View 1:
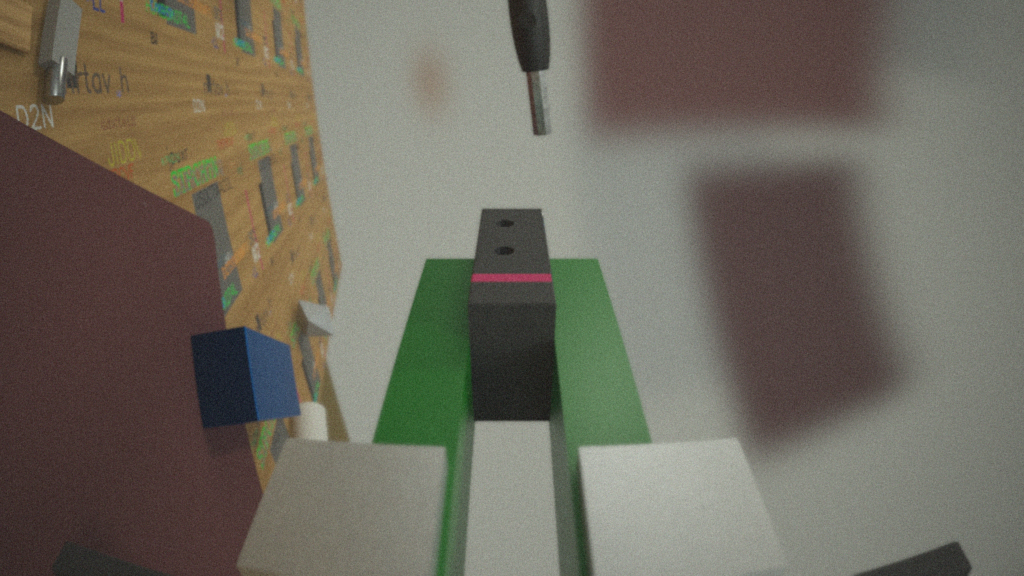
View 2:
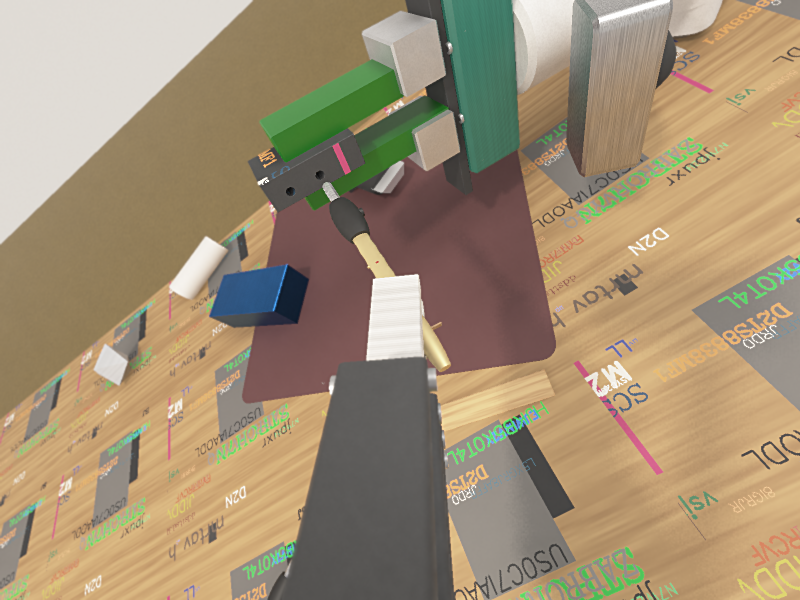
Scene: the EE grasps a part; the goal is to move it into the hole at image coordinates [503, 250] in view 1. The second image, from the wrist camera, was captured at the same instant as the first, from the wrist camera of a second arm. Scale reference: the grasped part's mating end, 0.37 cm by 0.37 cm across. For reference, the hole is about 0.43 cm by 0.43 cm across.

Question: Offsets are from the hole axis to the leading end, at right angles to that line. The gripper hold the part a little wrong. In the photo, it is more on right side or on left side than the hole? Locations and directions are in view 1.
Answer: Right side

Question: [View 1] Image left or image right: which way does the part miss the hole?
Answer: Image right

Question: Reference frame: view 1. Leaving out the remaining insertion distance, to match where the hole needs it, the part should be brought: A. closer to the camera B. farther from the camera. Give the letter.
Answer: A

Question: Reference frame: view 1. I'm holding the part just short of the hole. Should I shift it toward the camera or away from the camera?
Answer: I should shift it toward the camera.

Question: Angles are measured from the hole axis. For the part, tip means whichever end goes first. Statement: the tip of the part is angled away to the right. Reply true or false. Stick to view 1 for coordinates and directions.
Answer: true

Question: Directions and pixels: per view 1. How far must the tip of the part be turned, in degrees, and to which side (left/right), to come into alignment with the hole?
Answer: 7.1 degrees, left
